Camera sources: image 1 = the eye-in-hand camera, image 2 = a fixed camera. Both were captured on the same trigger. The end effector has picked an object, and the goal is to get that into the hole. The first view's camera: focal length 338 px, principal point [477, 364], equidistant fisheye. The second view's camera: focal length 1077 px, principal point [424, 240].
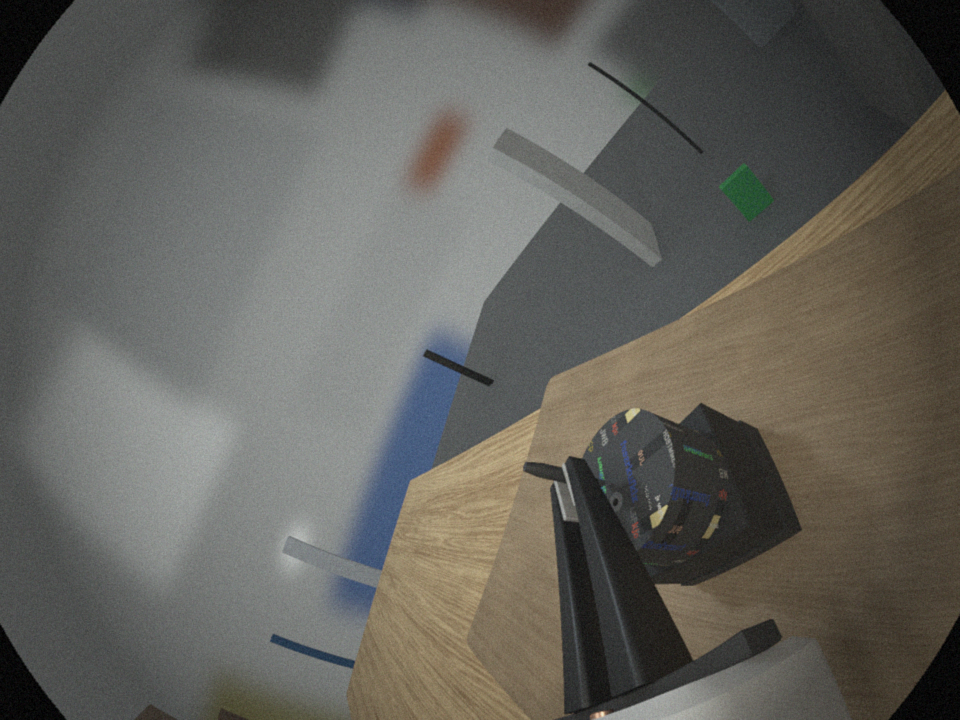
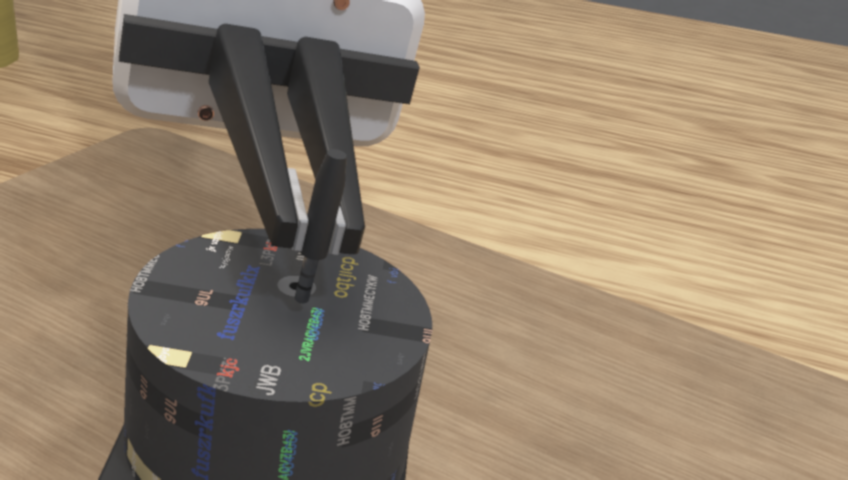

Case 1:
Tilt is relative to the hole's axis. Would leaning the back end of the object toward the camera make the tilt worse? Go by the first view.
No

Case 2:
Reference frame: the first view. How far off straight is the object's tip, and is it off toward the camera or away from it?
5°, toward the camera

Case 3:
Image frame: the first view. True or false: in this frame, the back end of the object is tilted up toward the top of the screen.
False

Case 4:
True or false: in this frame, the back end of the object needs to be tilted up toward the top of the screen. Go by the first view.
True

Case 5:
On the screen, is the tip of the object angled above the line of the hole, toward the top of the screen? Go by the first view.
Yes

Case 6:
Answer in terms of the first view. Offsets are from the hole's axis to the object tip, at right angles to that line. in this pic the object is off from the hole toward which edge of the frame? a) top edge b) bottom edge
a

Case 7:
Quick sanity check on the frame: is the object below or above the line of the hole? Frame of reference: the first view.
Above

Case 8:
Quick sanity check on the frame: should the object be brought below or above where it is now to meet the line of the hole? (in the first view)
Below

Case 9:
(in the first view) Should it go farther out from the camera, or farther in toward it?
Farther in toward the camera, 8.3 mm.

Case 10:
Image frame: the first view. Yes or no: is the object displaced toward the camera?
No

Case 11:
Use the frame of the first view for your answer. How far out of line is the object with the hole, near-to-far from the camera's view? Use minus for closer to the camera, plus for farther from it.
+8.3 mm
